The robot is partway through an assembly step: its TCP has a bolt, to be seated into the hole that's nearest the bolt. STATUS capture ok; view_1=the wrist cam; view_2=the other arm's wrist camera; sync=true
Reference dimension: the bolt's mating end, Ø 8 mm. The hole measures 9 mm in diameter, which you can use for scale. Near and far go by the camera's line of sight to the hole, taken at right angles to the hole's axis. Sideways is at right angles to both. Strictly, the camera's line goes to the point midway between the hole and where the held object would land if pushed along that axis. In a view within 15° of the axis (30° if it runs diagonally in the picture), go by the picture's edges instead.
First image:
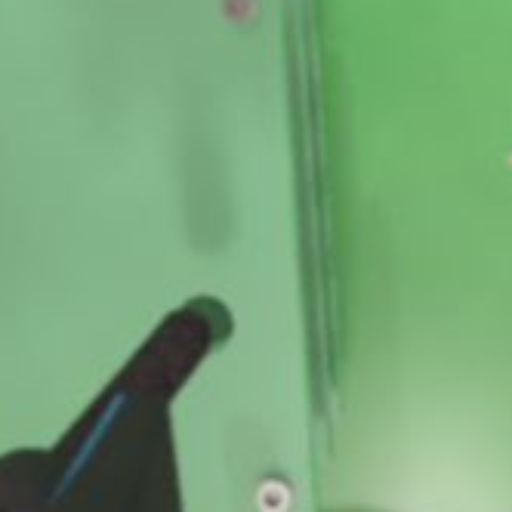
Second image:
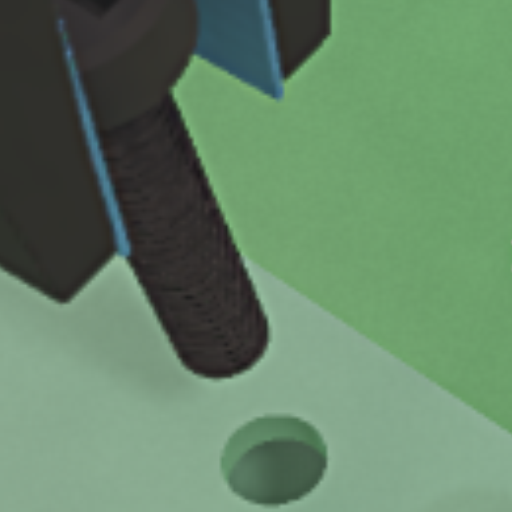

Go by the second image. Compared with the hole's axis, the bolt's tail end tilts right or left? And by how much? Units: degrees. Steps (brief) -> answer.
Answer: Tip at [222, 338]
30 mm back along its center line: [124, 131]
If it were straight, that would be at [159, 94]
The difference has a component of 42.7 px left
At about 14.99 px/mm, that's 42.7 / 14.99 = 2.8 mm
Its tail end leans asin(2.8 / 30) = 5° that way, so its tip points right
Final answer: Left, 5°
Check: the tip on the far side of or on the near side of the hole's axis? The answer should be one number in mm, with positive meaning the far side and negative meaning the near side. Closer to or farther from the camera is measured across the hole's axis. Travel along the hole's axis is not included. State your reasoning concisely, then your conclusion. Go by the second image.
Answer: The second image: tip at [222, 338], hole at [274, 459]
The first image: tip at [187, 334], hole at [203, 325]
Let g be the gap along the axis, d the offset away from the second image's camera, and s the offset to the right in the second image
s ≈ -1.7 mm
In the second image it looks 10.5 mm out along the axis: 0.52 g + 0.85 d + 0.01 s = 10.5
In the first image it looks 1.9 mm out along the axis: 0.45 g - 0.89 d + 0.05 s = 1.9
Solving: g = 13.1 mm, d = 4.4 mm
Final answer: 4.4
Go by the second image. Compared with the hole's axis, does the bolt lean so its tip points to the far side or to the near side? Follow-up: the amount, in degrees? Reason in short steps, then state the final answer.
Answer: Tip at [222, 338]
30 mm back along its center line: [124, 131]
If it were straight, that would be at [159, 94]
The difference has a component of 26.9 px to the near side
At about 11.35 px/mm, that's 26.9 / 11.35 = 2.4 mm
Its tail end leans asin(2.4 / 30) = 5° that way, so its tip points to the far side
Final answer: Far side, 5°
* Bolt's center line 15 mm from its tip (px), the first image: [141, 390]
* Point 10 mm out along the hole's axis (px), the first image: [186, 358]
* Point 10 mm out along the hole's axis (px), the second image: [259, 396]
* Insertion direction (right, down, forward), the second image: [-0.05, 0.50, 0.87]
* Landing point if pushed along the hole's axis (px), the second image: [244, 422]
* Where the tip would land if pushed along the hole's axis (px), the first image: [210, 294]
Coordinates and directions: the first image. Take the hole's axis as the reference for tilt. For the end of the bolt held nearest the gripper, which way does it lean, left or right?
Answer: left
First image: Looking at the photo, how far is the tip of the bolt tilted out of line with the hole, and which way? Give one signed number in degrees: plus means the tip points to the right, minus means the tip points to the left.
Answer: 6°
